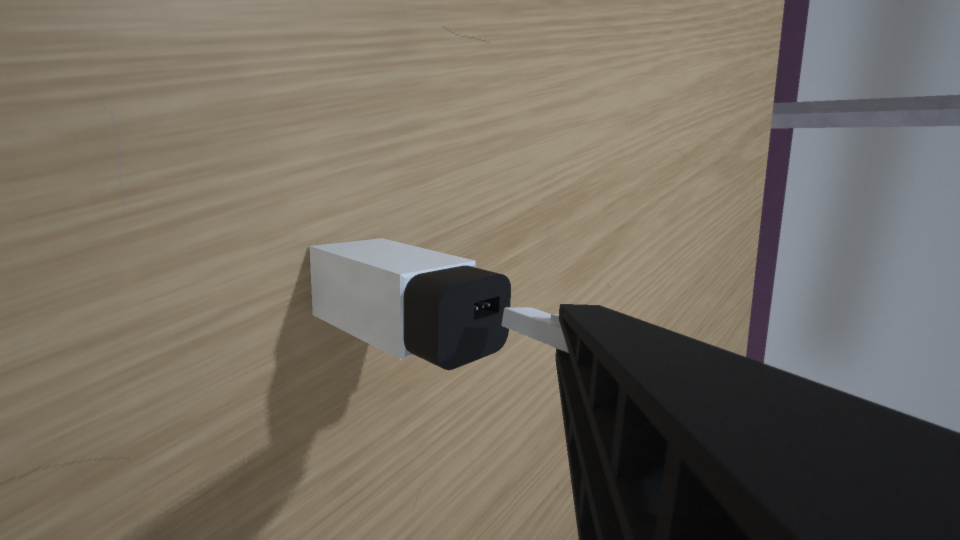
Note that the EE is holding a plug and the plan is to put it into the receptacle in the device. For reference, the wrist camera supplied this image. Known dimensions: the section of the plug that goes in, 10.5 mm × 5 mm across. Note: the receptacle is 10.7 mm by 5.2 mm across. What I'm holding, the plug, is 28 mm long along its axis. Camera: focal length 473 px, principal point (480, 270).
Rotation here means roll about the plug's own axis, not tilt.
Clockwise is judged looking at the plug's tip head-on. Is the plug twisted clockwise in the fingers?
no
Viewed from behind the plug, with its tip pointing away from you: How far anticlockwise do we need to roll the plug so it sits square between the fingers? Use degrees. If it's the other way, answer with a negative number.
+9.6
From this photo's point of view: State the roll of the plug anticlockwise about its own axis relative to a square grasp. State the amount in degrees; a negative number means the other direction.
-9.6
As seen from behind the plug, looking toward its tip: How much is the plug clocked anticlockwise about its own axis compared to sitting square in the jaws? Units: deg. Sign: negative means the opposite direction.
-9.6
